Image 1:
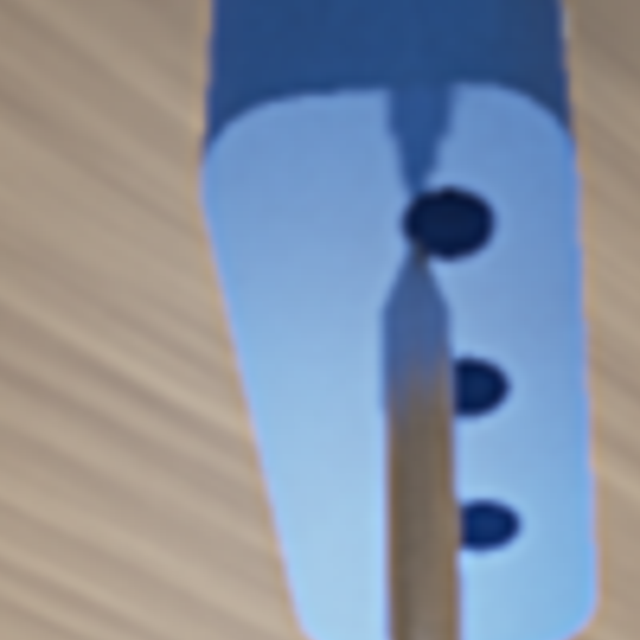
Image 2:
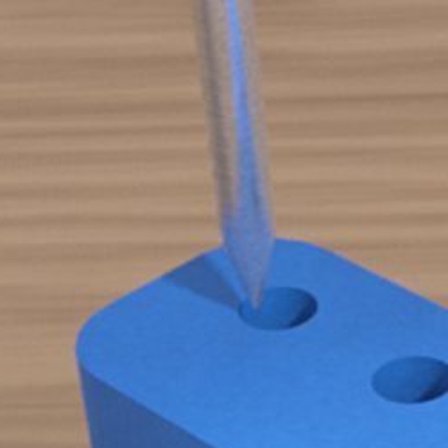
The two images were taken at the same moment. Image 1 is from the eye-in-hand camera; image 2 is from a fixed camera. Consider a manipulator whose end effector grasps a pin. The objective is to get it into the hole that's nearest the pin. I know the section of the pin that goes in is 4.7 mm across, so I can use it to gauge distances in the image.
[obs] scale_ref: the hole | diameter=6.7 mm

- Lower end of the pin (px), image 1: (414, 243)
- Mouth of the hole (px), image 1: (448, 224)
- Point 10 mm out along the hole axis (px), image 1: (452, 327)
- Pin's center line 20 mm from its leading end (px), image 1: (420, 460)
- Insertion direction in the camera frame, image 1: [-0.03, -0.81, 0.58]
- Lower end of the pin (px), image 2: (255, 305)
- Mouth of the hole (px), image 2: (278, 308)
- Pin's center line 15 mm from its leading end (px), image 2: (237, 145)
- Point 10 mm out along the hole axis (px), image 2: (267, 204)
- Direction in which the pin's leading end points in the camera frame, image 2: [0.08, 0.81, 0.58]
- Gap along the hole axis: 1.5 mm
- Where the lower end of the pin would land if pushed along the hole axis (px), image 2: (257, 320)
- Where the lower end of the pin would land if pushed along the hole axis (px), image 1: (413, 228)
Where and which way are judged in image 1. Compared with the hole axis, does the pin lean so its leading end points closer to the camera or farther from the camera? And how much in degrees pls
0.0°
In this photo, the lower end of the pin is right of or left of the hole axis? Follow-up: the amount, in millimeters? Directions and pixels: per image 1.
2.4 mm left
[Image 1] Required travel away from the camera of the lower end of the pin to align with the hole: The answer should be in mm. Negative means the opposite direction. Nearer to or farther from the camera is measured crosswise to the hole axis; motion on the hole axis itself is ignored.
-0.2
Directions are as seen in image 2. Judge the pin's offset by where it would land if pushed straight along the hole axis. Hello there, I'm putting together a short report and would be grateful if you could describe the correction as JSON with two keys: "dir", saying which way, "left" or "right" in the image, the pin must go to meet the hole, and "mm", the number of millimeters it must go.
{"dir": "right", "mm": 1.8}
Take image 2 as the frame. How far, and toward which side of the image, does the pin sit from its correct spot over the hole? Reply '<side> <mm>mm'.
left 1.8mm
